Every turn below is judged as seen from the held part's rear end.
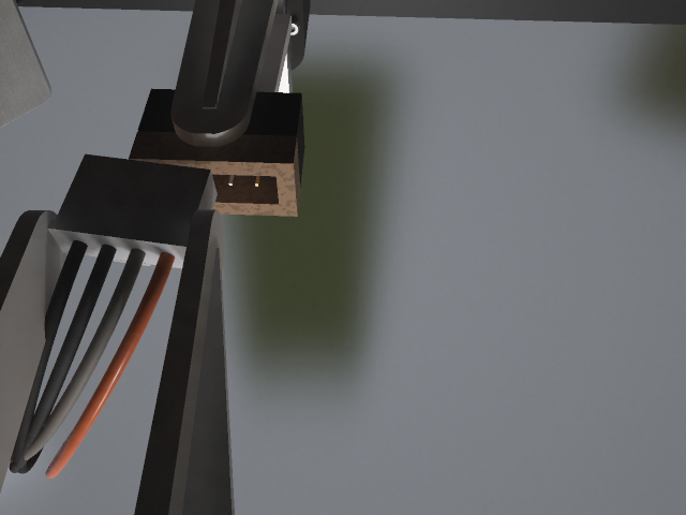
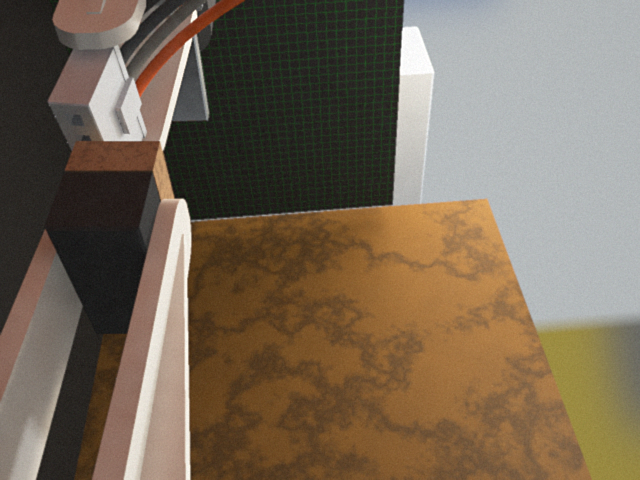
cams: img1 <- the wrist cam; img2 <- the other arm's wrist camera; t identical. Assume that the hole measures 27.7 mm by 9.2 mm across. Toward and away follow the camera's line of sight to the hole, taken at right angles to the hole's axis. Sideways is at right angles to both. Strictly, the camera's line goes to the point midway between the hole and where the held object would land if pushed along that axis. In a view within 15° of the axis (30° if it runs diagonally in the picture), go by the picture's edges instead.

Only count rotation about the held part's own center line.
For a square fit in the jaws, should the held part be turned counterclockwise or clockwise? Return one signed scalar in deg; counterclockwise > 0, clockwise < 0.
-1
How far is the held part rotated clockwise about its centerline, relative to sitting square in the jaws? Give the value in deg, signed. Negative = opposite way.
-1
